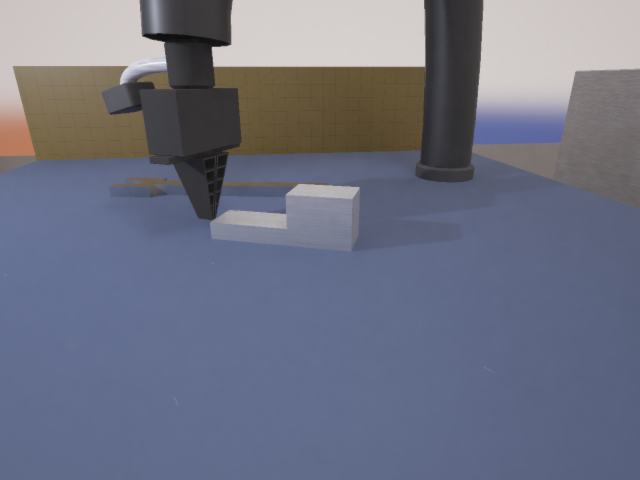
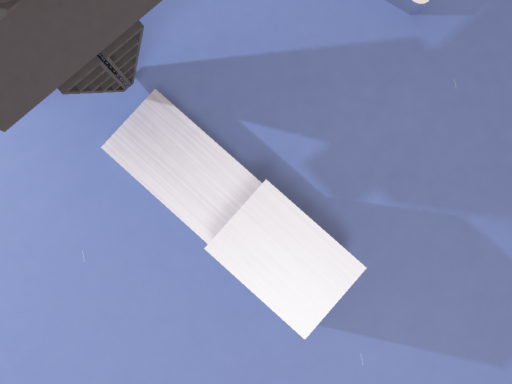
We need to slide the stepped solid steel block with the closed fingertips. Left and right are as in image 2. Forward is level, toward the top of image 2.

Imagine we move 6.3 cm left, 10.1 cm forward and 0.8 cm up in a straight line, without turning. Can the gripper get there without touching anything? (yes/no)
yes
